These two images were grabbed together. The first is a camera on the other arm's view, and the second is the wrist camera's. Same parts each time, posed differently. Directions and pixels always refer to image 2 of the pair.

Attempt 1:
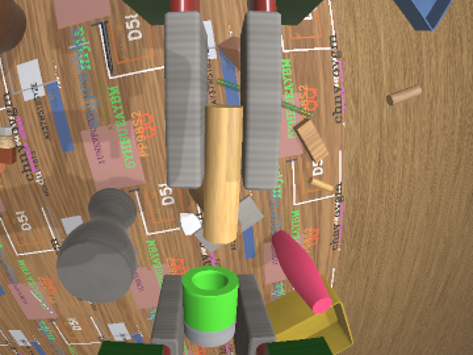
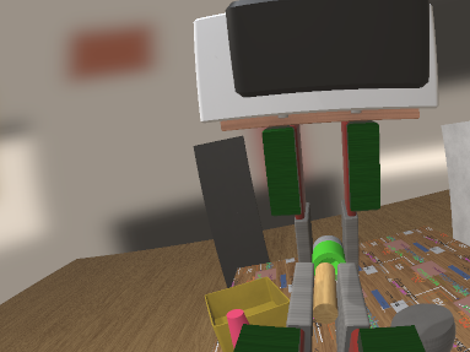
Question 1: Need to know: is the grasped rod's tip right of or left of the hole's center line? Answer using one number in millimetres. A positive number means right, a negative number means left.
-2.1
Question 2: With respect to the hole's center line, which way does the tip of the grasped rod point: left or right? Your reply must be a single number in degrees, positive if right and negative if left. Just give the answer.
1
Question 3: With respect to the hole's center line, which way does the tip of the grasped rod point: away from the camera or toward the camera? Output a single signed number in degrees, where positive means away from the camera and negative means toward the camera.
5

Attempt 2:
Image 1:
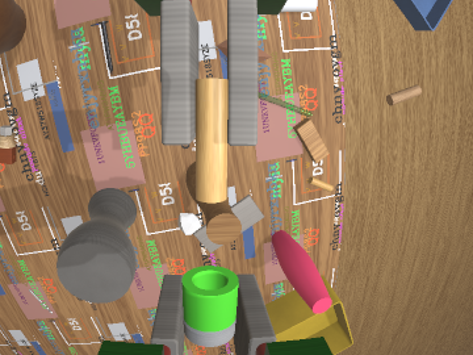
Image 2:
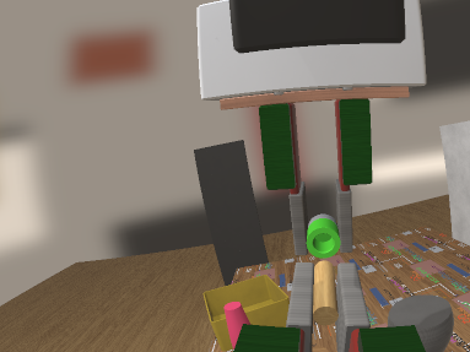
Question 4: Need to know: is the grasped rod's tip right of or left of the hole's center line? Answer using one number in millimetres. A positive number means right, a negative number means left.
0.0
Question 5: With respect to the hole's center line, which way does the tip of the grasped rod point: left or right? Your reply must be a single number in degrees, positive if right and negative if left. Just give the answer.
0
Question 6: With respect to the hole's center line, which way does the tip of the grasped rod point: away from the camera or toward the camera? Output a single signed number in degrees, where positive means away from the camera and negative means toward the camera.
0

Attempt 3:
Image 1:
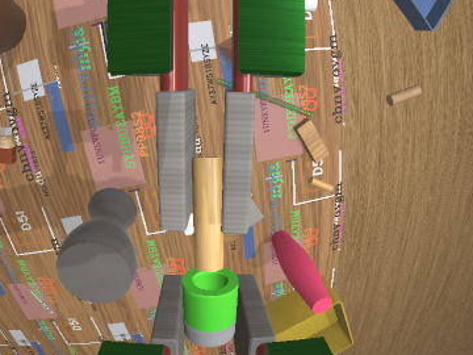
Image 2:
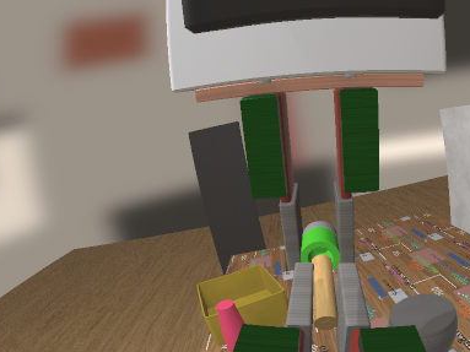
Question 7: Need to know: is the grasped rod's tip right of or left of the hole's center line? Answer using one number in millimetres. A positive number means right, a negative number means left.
0.5
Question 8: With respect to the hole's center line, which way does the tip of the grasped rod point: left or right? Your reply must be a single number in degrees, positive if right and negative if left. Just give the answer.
-2
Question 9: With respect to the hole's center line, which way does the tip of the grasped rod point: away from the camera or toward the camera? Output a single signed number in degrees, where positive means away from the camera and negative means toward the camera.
-10
